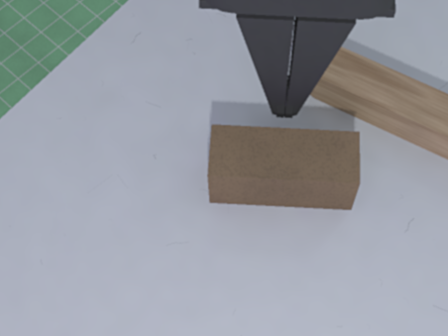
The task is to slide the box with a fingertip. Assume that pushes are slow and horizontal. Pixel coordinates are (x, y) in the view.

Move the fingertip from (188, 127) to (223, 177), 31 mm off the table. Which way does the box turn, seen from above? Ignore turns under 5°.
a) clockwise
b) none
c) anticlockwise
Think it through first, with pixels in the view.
In the view, it goes mostly down.
The center of mass is at (282, 168). Projected to the push's height, it's at (284, 158).
The push's line passes left of the center of mass.
Pushing down, left of the center of mass, turns it counterclockwise.
Answer: c
